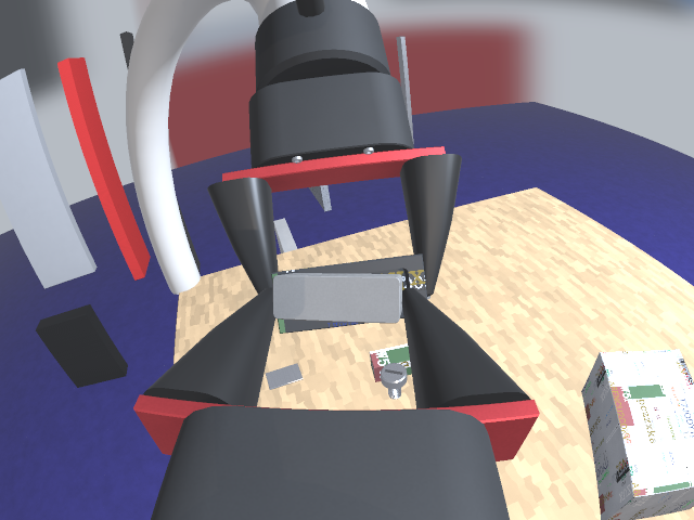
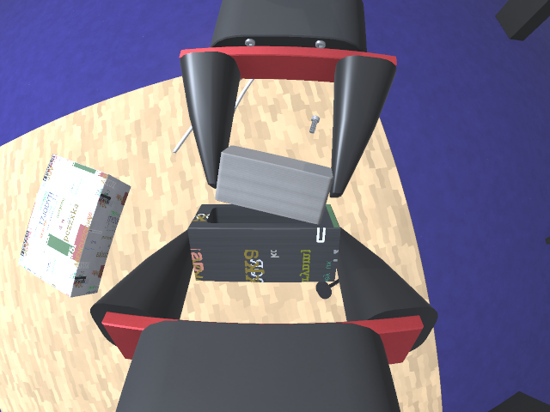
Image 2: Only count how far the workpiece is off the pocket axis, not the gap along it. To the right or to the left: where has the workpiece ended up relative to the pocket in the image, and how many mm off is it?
To the right, 4.1 mm
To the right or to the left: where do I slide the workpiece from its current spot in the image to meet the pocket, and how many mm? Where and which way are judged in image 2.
To the left, 4.1 mm
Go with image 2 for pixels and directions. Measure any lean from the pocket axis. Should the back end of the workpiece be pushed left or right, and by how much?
Left, 11.4°
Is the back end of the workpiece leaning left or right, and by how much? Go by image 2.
Right, 11.4°
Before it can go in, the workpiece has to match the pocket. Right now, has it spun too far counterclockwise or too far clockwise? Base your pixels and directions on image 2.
clockwise
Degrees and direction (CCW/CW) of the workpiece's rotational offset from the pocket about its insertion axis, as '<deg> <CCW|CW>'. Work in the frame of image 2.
7.4 CW
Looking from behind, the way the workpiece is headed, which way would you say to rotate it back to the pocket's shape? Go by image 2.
Counterclockwise.
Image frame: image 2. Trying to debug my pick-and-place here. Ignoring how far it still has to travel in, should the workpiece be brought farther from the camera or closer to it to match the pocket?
Farther
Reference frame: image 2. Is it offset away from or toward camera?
Toward
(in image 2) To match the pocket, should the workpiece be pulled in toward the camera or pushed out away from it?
Pushed out
